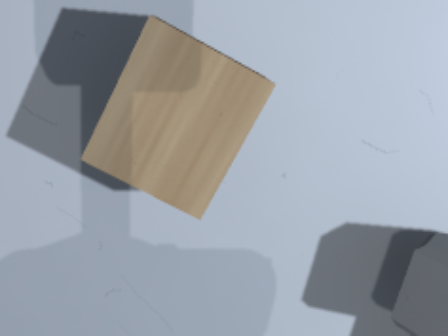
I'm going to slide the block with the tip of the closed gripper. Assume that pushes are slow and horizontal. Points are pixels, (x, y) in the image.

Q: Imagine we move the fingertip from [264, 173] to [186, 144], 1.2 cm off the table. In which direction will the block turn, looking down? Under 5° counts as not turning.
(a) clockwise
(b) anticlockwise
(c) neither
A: a
